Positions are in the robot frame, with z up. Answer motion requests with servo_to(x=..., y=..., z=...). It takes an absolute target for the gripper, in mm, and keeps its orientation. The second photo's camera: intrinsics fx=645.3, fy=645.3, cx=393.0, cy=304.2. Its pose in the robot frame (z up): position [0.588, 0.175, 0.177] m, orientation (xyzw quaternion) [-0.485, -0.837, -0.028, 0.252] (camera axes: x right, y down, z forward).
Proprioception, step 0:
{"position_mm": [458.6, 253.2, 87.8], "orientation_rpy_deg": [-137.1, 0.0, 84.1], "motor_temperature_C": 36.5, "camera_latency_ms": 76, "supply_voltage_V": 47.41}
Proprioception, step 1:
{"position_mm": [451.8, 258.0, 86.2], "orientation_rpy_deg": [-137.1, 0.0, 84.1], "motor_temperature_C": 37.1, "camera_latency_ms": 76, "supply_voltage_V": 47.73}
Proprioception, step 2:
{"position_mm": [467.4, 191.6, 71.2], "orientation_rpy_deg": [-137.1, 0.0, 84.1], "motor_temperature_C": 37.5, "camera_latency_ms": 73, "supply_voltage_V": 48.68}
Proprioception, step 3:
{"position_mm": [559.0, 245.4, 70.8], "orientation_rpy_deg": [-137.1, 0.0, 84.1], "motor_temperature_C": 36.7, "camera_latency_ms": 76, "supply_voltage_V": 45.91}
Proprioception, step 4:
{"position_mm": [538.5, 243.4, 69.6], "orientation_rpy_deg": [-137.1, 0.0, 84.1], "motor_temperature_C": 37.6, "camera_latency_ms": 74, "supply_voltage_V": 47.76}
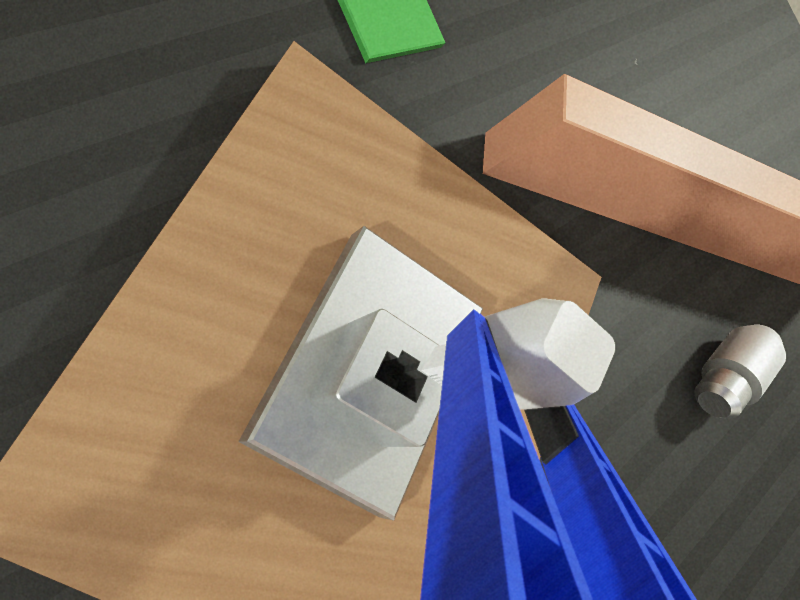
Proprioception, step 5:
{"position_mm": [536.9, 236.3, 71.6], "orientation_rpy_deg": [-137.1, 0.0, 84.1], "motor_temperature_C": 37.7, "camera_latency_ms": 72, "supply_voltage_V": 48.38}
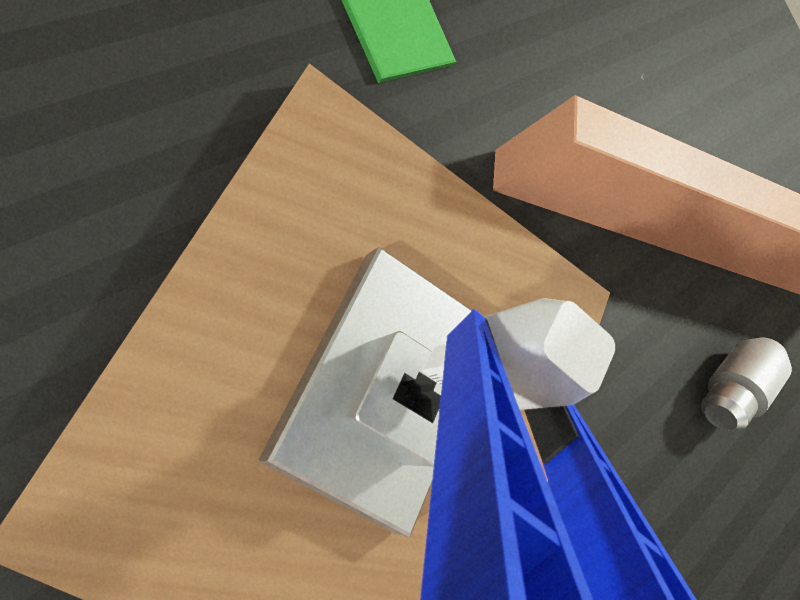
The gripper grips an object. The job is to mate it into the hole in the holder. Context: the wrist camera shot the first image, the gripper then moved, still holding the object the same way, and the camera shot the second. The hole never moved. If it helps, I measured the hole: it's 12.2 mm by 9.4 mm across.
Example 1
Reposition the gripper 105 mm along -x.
servo_to(x=431.9, y=236.3, z=71.6)
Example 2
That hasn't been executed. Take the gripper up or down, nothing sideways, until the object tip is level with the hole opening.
servo_to(x=536.9, y=236.3, z=62.9)
